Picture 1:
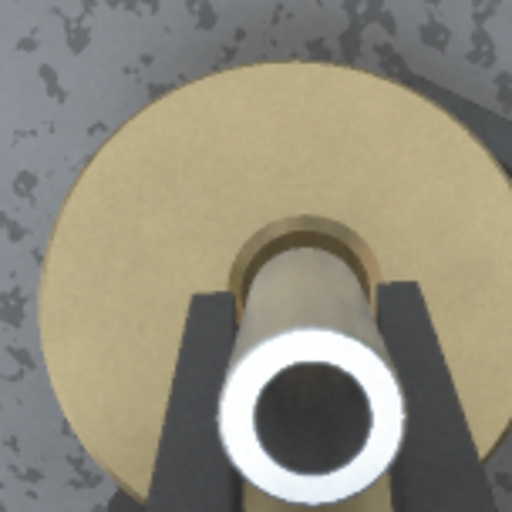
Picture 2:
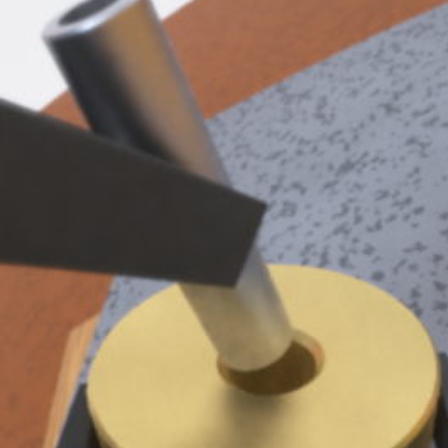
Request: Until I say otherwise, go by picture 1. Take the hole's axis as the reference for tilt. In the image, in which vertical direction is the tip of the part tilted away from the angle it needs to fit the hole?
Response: Up
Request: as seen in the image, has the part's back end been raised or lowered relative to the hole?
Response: it's been lowered.
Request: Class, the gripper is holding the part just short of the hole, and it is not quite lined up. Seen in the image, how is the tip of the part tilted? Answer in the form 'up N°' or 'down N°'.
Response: up 19°
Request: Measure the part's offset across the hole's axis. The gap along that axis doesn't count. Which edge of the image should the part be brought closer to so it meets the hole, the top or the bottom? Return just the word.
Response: top
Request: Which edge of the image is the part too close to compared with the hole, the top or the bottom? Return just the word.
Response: bottom
